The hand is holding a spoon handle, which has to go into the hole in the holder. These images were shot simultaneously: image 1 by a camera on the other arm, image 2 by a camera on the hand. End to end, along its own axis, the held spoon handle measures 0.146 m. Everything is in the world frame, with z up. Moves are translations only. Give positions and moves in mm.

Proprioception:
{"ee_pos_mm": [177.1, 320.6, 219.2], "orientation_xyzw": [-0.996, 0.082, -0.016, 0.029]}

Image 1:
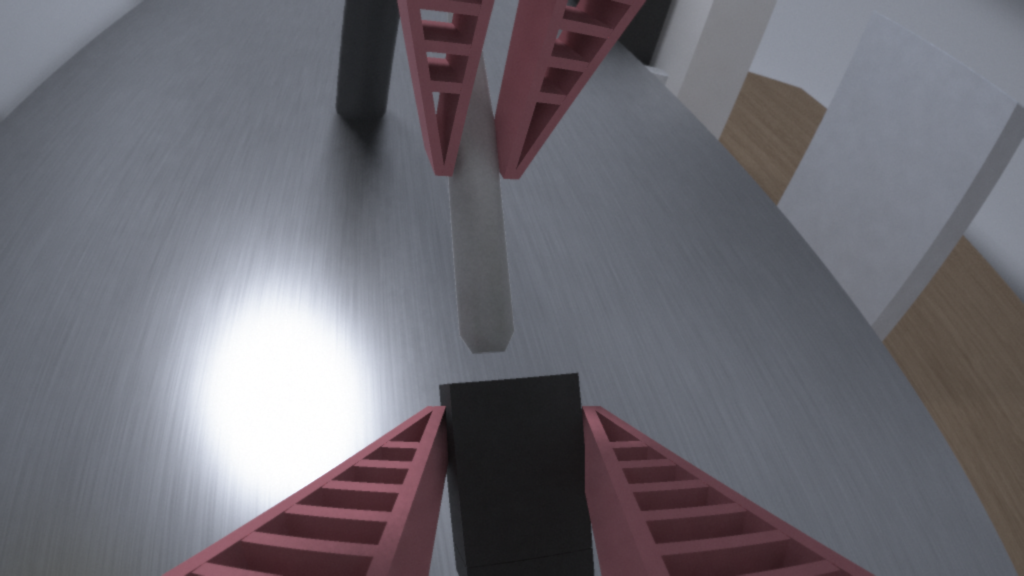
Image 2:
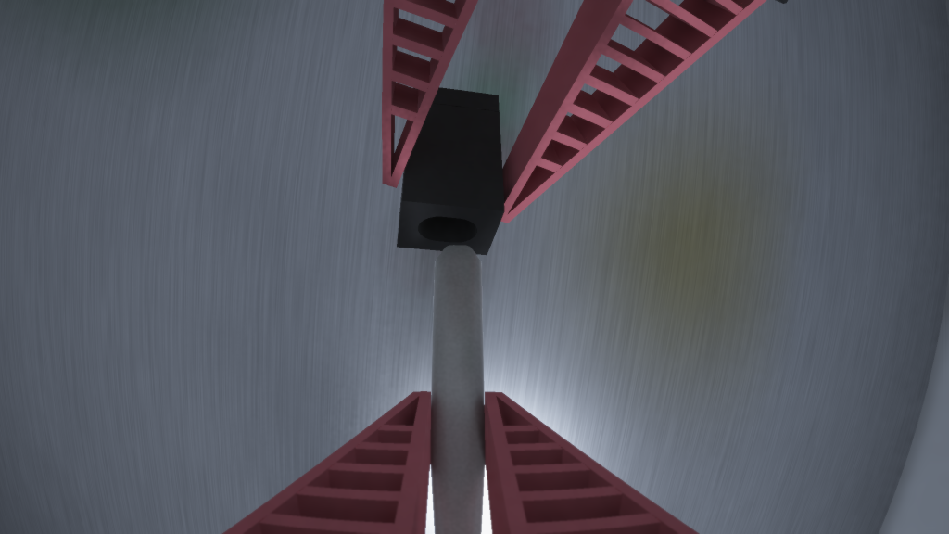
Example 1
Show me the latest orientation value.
[-0.996, 0.082, -0.016, 0.029]
